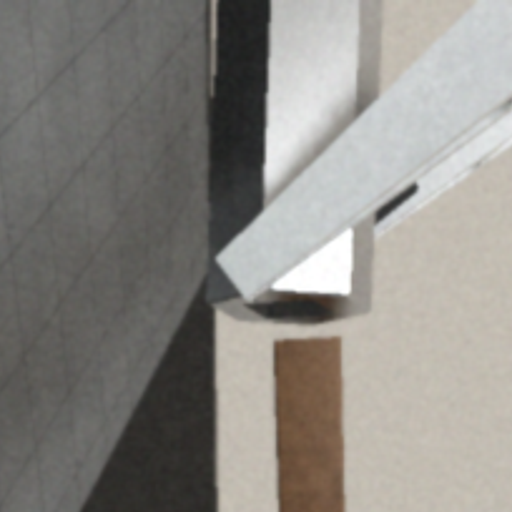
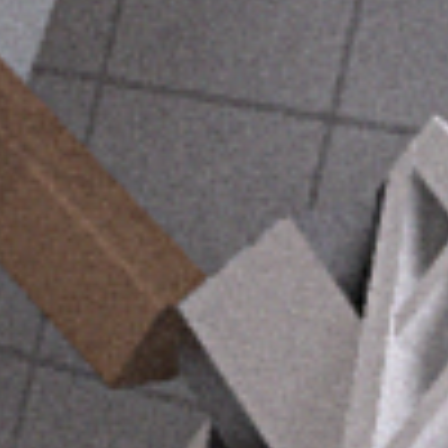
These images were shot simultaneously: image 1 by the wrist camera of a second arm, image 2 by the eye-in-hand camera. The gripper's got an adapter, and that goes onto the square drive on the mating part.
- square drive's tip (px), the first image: (306, 339)
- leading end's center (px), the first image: (289, 309)
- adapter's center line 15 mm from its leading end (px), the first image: (295, 142)
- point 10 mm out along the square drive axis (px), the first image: (303, 231)
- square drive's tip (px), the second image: (170, 343)
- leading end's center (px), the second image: (278, 279)
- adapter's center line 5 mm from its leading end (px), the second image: (327, 351)
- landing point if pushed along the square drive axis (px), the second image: (248, 249)
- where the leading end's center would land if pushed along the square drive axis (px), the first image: (289, 337)

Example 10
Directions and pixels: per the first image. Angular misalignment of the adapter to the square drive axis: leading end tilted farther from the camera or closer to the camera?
closer

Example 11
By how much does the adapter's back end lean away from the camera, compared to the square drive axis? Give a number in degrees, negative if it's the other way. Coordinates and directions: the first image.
+9

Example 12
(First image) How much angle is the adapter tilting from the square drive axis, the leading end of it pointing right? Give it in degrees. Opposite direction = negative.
-4

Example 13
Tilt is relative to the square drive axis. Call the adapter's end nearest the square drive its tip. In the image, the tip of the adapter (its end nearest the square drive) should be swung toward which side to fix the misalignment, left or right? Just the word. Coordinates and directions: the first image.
right

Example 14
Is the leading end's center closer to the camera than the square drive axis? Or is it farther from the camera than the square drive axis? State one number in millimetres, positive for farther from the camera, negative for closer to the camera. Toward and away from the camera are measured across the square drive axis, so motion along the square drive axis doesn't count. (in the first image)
-7

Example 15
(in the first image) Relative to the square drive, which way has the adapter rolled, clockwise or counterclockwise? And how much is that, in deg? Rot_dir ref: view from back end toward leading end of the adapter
18° clockwise

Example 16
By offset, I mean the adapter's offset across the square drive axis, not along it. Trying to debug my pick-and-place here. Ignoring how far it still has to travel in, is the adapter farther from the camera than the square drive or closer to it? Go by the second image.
Closer
